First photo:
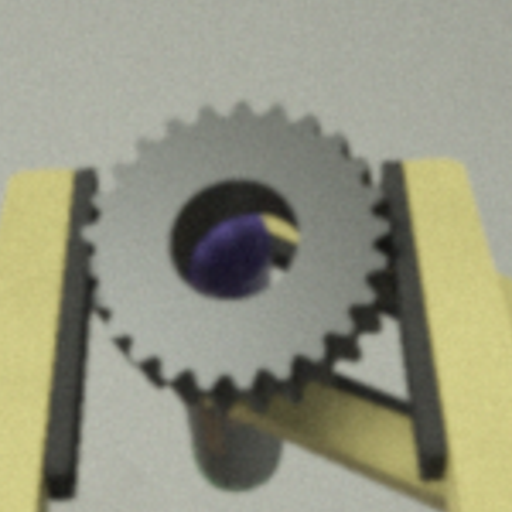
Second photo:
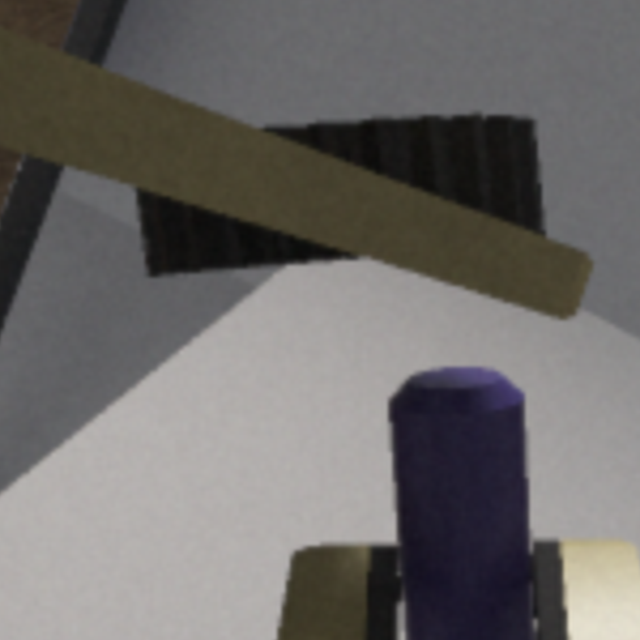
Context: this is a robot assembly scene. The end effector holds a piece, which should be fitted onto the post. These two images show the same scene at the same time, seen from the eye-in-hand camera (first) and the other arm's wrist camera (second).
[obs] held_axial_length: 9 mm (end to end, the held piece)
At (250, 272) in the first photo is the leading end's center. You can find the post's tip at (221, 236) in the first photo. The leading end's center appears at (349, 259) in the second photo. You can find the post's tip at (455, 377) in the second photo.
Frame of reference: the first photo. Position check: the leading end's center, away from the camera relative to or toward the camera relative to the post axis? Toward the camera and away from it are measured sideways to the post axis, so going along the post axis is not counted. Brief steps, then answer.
The first photo: leading end at (250, 272), post at (221, 236)
The second photo: leading end at (349, 259), post at (455, 377)
Let g be the gap along the axis, d the offset away from the first photo's camera, and s the offset to the right in the first photo
s ≈ 2.7 mm
In the first photo it looks -3.7 mm out along the axis: 0.4 g + 0.92 d - 0.02 s = -3.7
In the second photo it looks 8.9 mm out along the axis: 0.97 g + 0.07 d - 0.21 s = 8.9
Solving: g = 10.4 mm, d = -8.5 mm
=> toward
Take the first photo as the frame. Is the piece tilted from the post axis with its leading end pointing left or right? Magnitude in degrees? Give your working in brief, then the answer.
Leading end at (250, 272)
10 mm back along its center line: (230, 232)
If it were straight, that would be at (248, 231)
The difference has a component of 18.1 px left
At about 11.06 px/mm, that's 18.1 / 11.06 = 1.6 mm
Its back end leans asin(1.6 / 10) = 9° that way, so its leading end points right
=> right, 9 deg
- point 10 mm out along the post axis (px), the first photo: (217, 196)
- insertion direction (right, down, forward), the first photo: [-0.08, 0.40, 0.91]
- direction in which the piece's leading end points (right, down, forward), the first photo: [0.08, 0.38, 0.92]
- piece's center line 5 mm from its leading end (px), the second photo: (341, 189)
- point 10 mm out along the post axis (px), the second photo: (447, 248)
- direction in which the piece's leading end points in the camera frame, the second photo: [0.09, 0.97, 0.20]
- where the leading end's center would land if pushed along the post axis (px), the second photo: (360, 397)
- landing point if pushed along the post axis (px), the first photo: (251, 309)
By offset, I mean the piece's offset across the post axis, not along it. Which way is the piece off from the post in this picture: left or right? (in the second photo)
left
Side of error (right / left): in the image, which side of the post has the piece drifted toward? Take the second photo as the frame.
Left
